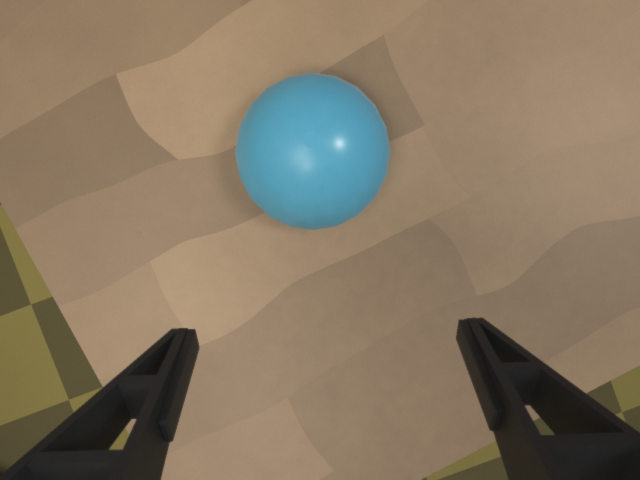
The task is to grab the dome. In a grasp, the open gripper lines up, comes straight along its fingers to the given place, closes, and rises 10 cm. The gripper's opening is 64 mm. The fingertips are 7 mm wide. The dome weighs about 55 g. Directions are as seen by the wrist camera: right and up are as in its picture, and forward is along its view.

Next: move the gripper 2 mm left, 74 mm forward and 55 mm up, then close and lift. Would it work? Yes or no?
No

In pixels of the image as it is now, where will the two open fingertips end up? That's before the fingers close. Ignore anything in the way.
(240, 164) and (397, 158)
